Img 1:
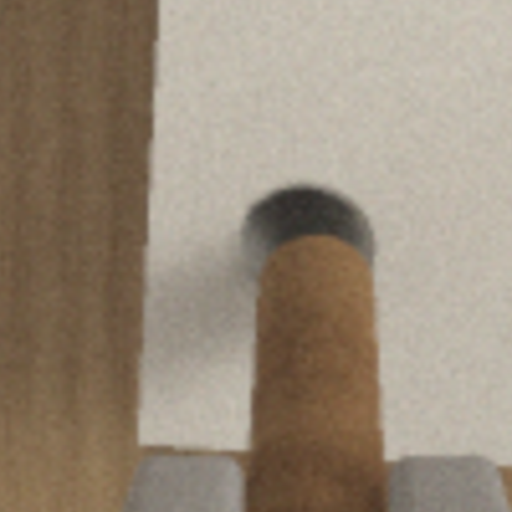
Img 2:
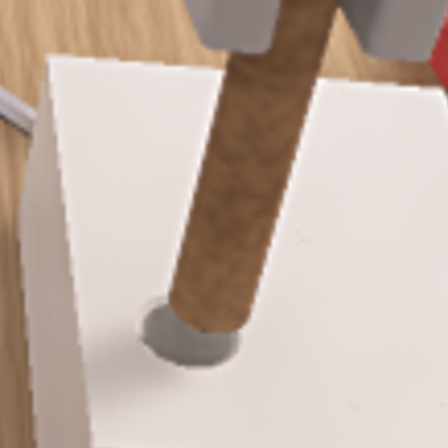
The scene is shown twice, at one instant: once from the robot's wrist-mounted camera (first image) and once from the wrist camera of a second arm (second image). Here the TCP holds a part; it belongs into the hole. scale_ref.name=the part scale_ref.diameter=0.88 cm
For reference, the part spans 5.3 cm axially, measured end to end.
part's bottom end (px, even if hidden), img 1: (316, 281)
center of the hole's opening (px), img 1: (301, 250)
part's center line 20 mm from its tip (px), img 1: (316, 402)
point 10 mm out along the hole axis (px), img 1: (300, 304)
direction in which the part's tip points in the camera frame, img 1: [0.00, -0.25, 0.97]
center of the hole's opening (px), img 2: (188, 330)
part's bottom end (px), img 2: (207, 312)
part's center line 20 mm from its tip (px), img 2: (246, 163)
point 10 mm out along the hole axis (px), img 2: (206, 259)
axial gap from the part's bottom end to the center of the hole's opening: 3.5 mm
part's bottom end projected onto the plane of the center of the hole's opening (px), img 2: (200, 337)
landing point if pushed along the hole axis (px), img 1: (316, 263)
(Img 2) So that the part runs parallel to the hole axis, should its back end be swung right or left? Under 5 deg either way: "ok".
ok
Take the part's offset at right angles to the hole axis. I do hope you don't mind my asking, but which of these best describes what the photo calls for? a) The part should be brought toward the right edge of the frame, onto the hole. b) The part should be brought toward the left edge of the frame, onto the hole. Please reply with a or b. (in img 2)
b
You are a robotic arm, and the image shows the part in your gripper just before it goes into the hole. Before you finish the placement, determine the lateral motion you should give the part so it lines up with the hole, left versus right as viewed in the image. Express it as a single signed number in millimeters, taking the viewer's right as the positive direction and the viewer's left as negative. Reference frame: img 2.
-1.5 mm
